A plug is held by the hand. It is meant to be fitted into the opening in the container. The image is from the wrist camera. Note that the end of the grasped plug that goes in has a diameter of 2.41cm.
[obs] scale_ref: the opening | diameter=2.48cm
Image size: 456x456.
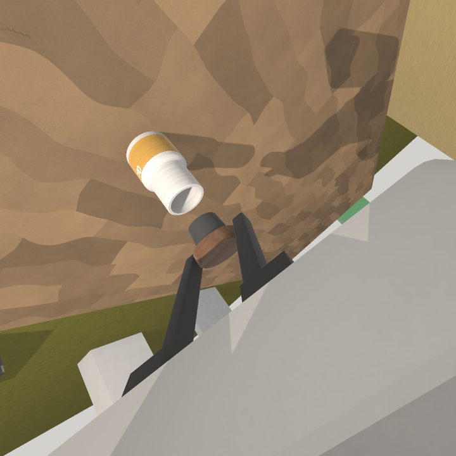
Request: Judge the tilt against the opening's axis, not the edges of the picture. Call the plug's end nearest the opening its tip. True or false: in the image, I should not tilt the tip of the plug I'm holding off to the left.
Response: False
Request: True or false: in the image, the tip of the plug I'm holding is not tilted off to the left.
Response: True
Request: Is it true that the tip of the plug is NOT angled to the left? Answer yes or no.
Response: yes
